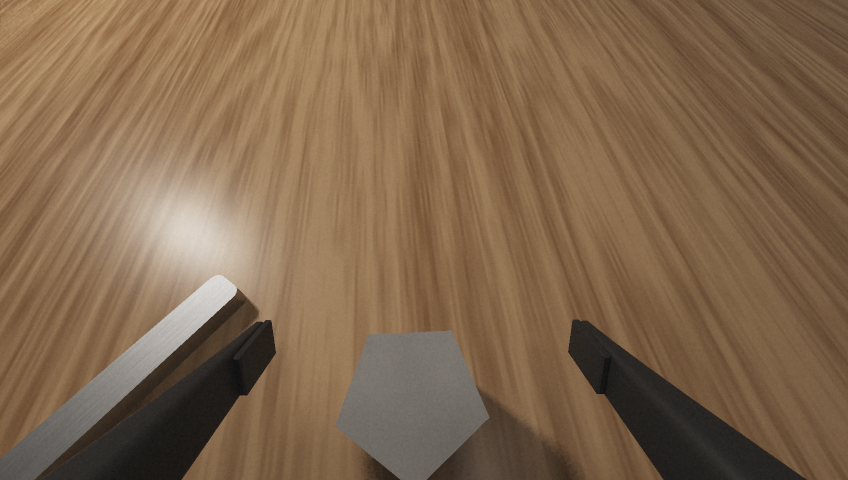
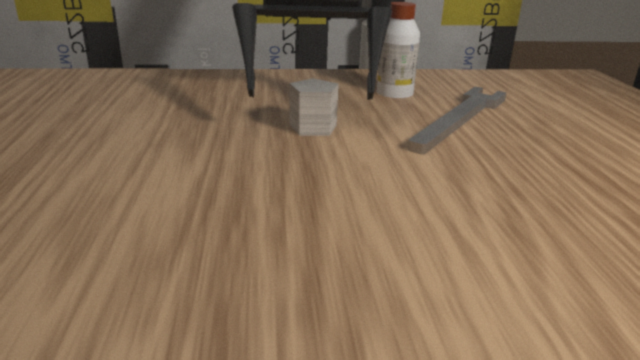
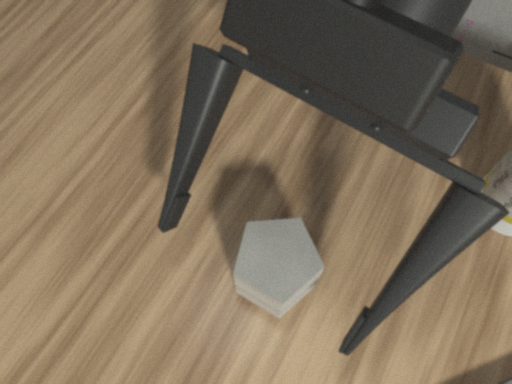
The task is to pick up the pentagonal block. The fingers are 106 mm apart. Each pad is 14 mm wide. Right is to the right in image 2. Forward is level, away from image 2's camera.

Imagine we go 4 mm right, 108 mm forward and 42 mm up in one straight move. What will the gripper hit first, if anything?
Nothing
